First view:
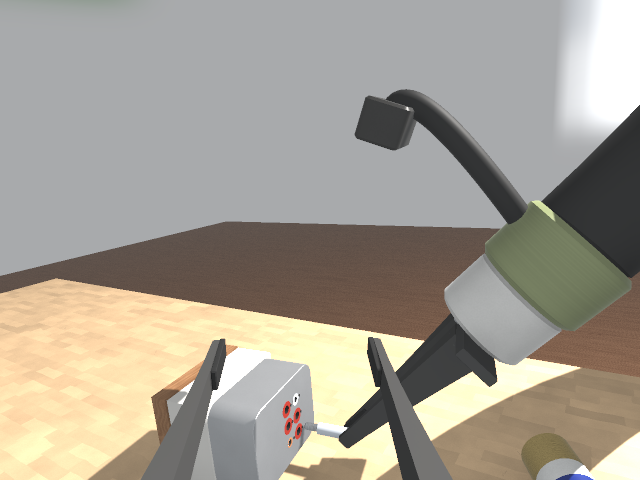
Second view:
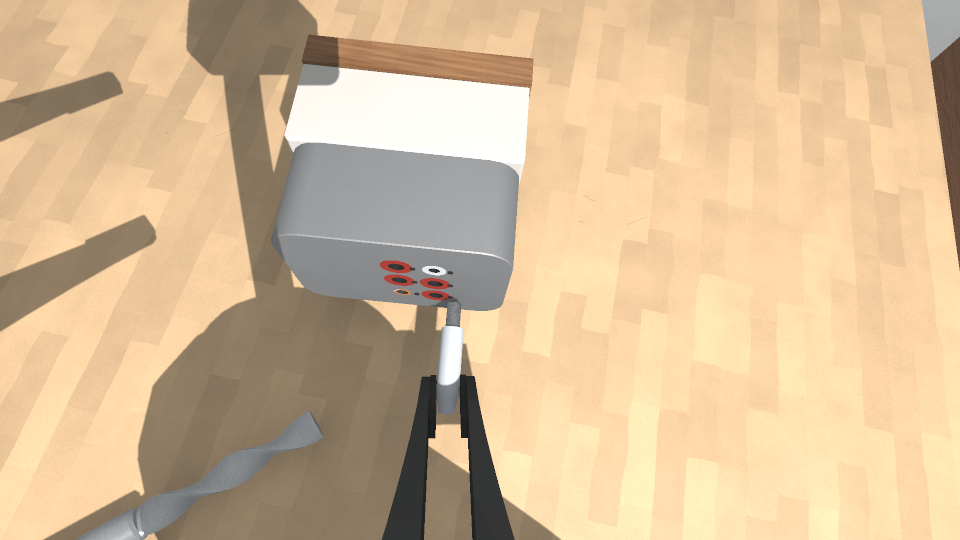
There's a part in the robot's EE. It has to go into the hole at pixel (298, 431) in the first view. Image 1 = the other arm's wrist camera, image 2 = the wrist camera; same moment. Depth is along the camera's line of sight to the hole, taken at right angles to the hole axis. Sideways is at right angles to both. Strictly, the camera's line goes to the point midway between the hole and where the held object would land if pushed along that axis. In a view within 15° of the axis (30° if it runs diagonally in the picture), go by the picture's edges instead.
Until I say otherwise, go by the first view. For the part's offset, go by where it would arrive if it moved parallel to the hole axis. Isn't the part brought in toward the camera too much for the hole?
No
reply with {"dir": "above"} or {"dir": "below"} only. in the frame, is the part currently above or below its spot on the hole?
{"dir": "above"}
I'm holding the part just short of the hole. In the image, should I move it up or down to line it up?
down
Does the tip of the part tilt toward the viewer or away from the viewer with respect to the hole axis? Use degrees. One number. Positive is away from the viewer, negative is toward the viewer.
-1
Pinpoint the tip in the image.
(305, 425)
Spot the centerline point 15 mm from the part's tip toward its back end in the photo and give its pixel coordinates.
(323, 429)
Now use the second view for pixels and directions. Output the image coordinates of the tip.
(454, 302)
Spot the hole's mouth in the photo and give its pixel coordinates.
(435, 295)
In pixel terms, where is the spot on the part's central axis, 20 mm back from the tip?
(450, 352)
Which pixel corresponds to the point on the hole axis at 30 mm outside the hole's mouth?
(426, 370)
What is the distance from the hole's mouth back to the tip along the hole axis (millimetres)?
2.0
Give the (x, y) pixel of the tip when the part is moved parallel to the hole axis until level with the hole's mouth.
(455, 297)
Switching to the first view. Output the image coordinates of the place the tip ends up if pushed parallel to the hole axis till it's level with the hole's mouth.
(303, 425)
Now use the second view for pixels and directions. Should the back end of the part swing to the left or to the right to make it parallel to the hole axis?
Left
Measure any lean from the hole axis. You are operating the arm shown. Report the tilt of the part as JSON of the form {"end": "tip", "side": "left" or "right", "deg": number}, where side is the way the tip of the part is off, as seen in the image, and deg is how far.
{"end": "tip", "side": "left", "deg": 2}
